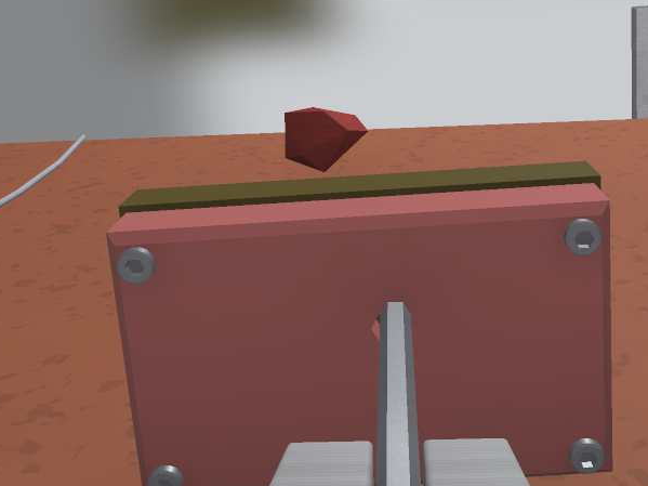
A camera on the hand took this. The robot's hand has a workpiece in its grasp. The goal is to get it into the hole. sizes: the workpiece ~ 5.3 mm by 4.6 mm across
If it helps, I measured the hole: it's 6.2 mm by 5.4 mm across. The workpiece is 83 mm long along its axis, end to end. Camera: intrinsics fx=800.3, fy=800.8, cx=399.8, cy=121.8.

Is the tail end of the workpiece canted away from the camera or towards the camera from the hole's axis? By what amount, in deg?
0°
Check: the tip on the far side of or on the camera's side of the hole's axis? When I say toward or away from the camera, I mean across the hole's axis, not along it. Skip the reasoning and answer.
Camera's side
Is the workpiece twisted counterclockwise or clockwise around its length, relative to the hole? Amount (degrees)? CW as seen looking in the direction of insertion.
Clockwise, 3°
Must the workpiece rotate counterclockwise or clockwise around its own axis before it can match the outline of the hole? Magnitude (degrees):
Counterclockwise, 3°
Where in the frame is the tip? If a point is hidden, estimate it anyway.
(395, 313)
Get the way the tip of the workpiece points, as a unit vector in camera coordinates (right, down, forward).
[-0.01, -0.20, 0.98]
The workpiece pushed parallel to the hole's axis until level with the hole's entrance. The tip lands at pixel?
(395, 309)
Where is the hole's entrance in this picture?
(388, 327)
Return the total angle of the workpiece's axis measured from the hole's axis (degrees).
0°
